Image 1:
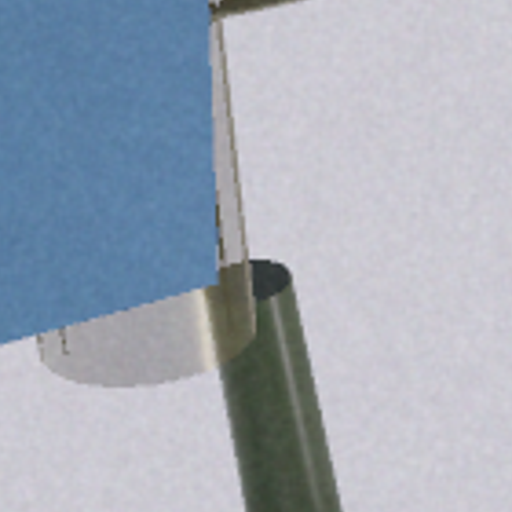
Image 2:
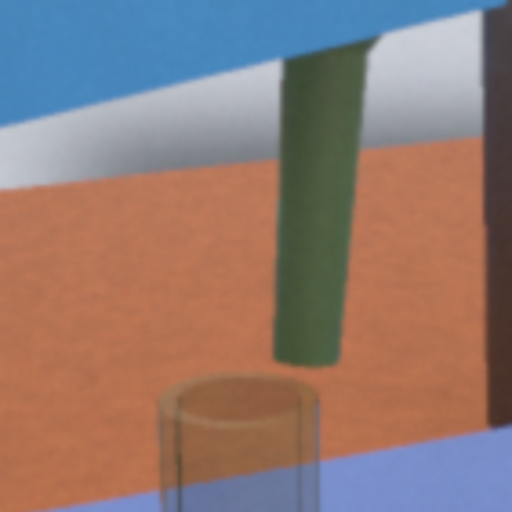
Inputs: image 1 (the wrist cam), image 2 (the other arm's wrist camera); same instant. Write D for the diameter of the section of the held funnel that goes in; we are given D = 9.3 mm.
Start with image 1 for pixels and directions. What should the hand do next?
Tilt the held funnel's back end 5 deg to the left and 5 deg toward the viewer, pivoting on its tip. Move the held funnel 8.3 mm to the left and 9.4 mm toward the viewer. Then push it straight in.
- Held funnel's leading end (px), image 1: (247, 281)
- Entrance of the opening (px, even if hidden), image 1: (149, 336)
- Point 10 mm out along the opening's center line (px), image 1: (165, 448)
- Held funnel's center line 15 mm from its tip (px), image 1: (276, 426)
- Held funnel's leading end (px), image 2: (305, 359)
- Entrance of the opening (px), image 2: (238, 398)
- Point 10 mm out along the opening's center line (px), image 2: (236, 304)
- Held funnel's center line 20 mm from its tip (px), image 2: (317, 177)
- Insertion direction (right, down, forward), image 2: [0.00, 0.97, 0.26]
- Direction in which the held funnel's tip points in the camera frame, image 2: [-0.06, 0.98, 0.16]
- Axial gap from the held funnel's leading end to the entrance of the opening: 0.6 mm
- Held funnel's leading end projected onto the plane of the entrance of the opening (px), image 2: (305, 364)
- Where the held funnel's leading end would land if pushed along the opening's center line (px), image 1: (246, 275)
